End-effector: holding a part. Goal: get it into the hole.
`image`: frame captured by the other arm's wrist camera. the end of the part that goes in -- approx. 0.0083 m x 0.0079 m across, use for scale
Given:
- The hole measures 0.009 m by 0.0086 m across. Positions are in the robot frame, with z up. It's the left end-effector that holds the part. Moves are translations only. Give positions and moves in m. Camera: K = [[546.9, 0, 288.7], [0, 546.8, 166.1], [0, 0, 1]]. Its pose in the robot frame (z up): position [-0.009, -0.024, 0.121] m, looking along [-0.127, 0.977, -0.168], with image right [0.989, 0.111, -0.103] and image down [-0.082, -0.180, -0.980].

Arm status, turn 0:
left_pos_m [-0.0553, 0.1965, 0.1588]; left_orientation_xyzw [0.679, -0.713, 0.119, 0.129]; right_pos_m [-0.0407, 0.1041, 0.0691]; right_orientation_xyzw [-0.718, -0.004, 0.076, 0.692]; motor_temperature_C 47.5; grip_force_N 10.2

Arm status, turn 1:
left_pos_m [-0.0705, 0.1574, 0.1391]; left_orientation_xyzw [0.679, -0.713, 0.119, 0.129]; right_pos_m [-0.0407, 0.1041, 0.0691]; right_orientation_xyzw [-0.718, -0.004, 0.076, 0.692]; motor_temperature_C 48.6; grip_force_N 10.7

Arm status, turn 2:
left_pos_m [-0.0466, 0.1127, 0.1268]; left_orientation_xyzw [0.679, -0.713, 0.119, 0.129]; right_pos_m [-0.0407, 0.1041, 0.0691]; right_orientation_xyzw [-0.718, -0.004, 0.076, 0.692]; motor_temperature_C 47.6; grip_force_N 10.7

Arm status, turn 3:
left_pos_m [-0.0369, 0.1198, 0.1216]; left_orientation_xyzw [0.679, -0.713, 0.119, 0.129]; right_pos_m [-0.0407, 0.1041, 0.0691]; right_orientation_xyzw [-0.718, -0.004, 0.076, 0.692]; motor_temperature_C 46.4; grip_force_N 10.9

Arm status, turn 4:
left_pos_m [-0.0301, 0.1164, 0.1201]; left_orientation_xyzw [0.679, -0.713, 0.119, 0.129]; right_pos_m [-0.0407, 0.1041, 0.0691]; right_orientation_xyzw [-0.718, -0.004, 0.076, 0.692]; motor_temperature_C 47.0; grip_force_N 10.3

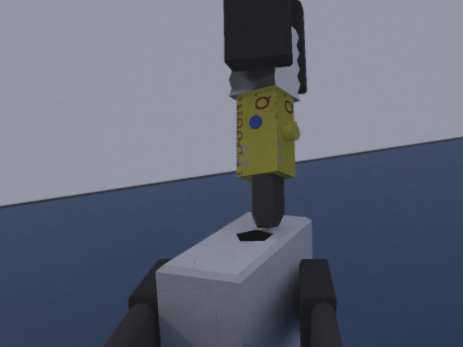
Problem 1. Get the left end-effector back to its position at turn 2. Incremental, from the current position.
[-0.0165, -0.0037, 0.0067]
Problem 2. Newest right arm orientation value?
[-0.718, -0.004, 0.076, 0.692]
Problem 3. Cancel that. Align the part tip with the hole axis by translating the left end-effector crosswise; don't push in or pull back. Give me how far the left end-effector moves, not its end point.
[-0.0026, -0.0033, 0.0002]
